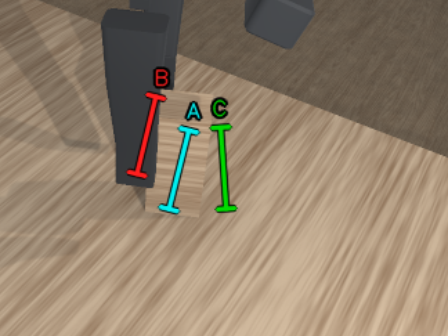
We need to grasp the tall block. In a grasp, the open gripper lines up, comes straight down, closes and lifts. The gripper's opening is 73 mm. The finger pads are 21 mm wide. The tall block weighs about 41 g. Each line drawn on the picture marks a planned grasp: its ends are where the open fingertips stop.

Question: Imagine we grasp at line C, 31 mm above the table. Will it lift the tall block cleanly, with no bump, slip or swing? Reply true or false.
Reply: false
